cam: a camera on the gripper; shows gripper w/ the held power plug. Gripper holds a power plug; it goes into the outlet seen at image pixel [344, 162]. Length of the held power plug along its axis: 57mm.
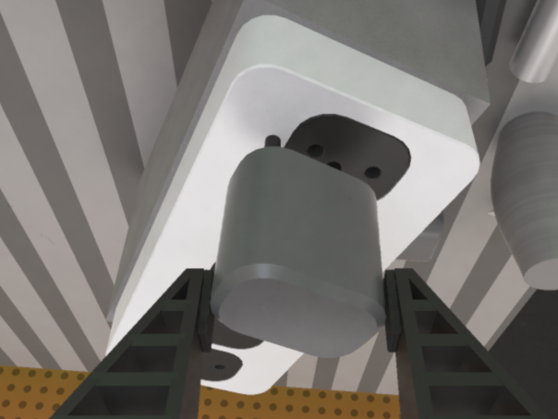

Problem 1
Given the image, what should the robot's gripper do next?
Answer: Swing the power plug's rear end 3° away from the camera, pivoting on its tip. Move the power plug 11.4 mm right and 7.3 mm away from the camera. Then slide it straight in.

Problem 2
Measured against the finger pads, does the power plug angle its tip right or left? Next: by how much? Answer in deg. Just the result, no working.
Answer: 1° right

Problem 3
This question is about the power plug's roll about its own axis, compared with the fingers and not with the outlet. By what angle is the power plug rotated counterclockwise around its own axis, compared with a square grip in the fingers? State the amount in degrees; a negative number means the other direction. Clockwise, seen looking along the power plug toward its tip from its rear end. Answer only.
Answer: -28
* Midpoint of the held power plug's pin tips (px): [303, 153]
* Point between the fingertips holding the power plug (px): [299, 279]
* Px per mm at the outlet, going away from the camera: 2.6
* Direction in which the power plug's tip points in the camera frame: [0.03, -0.76, 0.65]
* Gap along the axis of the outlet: 3.5 mm
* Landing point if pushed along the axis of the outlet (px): [303, 145]
